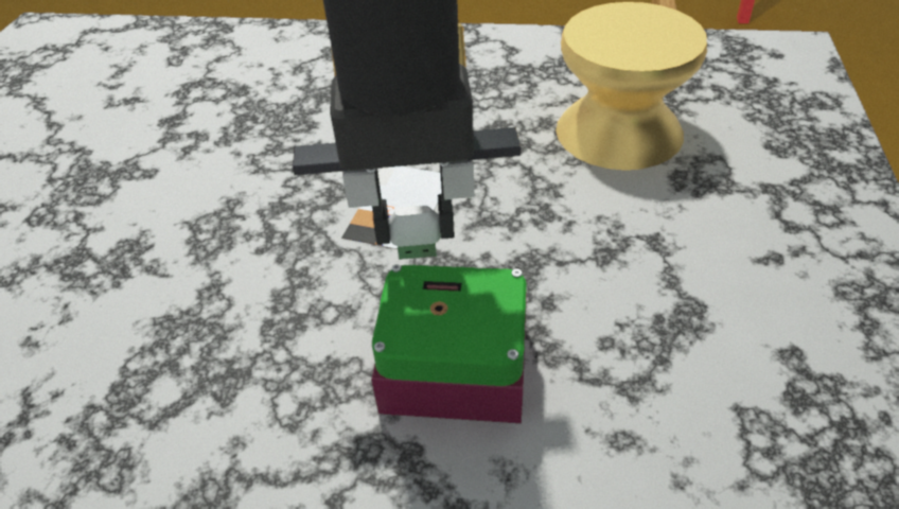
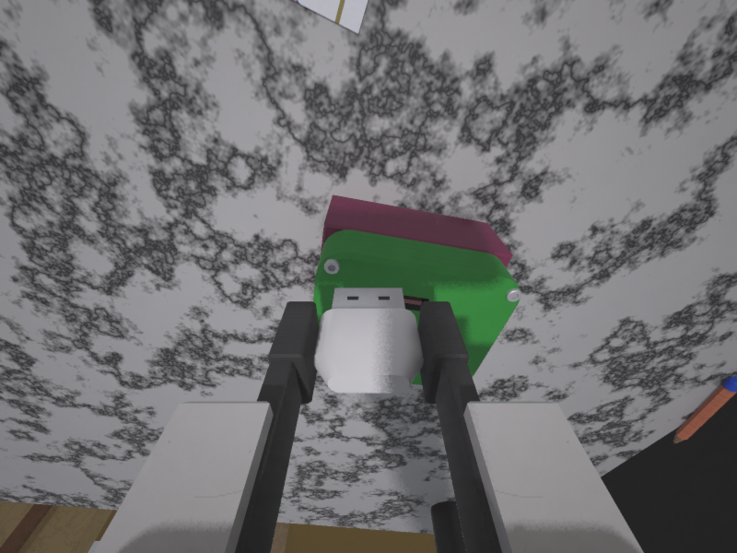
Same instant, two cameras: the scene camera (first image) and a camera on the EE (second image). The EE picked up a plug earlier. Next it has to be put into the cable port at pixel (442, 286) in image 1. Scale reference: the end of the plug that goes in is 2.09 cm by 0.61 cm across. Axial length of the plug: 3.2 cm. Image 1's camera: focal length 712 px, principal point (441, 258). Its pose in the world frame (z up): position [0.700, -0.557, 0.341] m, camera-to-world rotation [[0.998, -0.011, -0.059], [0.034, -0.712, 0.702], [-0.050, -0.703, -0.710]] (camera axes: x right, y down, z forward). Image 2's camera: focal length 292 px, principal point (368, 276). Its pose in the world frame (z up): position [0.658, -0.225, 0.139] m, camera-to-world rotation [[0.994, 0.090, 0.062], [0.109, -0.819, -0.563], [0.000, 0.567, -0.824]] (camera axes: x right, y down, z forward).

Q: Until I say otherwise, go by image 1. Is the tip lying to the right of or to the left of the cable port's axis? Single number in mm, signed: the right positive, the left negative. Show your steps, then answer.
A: Tip at (417, 254), cable port at (442, 286)
Gap along the axis ≈ 12.8 mm
Pushed straight in, it lands at (419, 270)
Its miss has a component of 21.7 px to the left
Scale that way ≈ 1.8 px/mm
Offset = 21.7 / 1.8 = 12.1 mm
=> -12.1
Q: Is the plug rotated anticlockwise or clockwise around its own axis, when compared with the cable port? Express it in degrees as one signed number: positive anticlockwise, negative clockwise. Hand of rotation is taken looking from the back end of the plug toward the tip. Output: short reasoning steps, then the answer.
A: Across its tip, its midline runs from (398, 256) to (436, 252)
Matched to the cable port, that would run from (398, 253) to (436, 255)
So it's rolled about 11° anticlockwise
=> 11
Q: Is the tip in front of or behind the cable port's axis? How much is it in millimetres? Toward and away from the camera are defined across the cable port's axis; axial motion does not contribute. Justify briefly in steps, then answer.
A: Image 1: tip at (417, 254), cable port at (442, 286)
Image 2: tip at (368, 295), cable port at (400, 301)
Let g be the gap along the axis, d the offset away from image 1's camera, and s the offset to the right in image 1
s ≈ -12.0 mm
In image 1 it looks 18.2 mm out along the axis: 0.68 g + 0.74 d + 0.02 s = 18.2
In image 2 it looks -3.4 mm out along the axis: 0.64 g - 0.76 d + 0.13 s = -3.4
Solving: g = 12.8 mm, d = 13.2 mm
=> behind, 13.2 mm
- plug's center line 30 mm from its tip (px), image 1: (413, 213)
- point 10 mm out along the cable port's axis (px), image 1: (441, 273)
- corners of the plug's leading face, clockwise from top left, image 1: (398, 252), (436, 248), (436, 256), (398, 260)
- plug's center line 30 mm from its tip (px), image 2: (368, 375)
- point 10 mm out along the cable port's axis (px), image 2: (402, 319)
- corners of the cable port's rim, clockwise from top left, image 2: (374, 290), (429, 299), (424, 311), (371, 304)
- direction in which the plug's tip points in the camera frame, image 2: [0.00, -0.57, 0.82]
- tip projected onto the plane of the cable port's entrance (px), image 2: (368, 272)
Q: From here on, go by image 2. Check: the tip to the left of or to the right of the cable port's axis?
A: left
